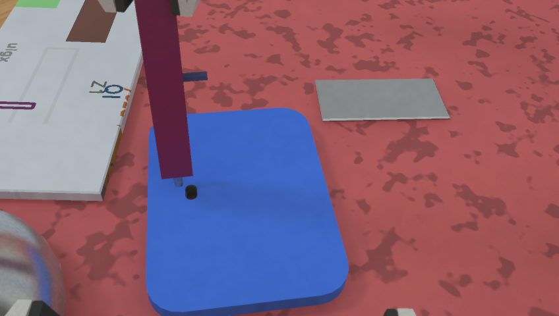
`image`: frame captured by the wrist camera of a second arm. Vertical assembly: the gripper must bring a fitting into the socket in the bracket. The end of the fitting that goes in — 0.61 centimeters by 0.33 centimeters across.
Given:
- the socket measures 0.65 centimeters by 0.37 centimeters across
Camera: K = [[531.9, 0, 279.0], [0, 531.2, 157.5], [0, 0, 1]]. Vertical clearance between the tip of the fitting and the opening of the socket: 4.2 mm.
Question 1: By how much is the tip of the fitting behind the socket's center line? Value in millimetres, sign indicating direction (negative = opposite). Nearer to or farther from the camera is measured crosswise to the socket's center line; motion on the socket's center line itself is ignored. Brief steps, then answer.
Tip at (178, 181), socket at (191, 192)
Gap along the axis ≈ 4.2 mm
Pushed straight in, it lands at (179, 189)
Its miss has a component of 4.3 px away from the viewer
Scale that way ≈ 2.08 px/mm
Offset = 4.3 / 2.08 = 2.1 mm
So: +2.1
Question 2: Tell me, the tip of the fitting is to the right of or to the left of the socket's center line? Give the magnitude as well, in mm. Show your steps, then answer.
Tip at (178, 181), socket at (191, 192)
Gap along the axis ≈ 4.2 mm
Pushed straight in, it lands at (179, 189)
Its miss has a component of 11.1 px to the left
Scale that way ≈ 2.79 px/mm
Offset = 11.1 / 2.79 = 4.0 mm
So: 4.0 mm left
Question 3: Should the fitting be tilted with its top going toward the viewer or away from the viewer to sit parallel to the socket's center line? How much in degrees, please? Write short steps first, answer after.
If it were straight, the fitting would be seen about 42° from end-on
It's seen about 50° from end-on
Its top leans 50 - 42 = 8° away from the viewer, so its tip points toward the viewer
So: 8° toward
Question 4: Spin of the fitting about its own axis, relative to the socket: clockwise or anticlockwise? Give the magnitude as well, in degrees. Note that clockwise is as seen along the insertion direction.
2° anticlockwise
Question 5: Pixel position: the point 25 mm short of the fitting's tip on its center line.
(171, 124)
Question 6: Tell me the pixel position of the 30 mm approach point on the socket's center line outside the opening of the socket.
(183, 132)
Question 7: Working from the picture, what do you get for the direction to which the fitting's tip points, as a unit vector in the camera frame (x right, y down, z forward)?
[-0.02, 0.78, 0.62]
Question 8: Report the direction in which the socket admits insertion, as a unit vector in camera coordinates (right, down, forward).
[-0.04, 0.69, 0.72]
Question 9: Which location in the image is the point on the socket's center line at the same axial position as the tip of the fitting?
(190, 184)
